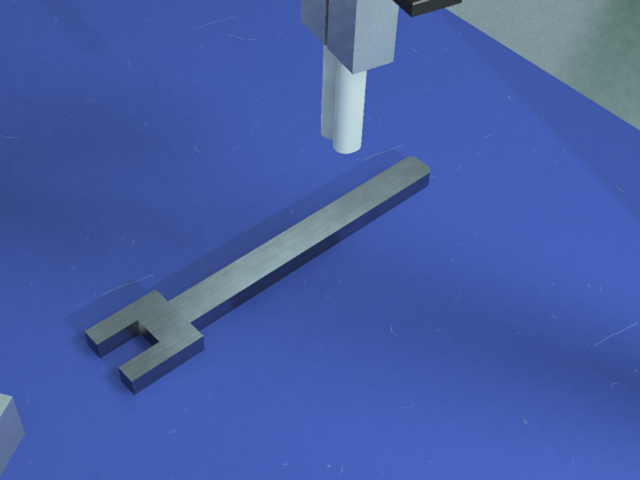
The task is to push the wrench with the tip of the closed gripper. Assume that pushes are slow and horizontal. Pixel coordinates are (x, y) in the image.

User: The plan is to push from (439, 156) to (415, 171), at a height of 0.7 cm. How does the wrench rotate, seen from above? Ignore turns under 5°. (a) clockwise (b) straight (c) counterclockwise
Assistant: b

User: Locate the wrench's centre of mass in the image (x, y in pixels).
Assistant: (267, 264)
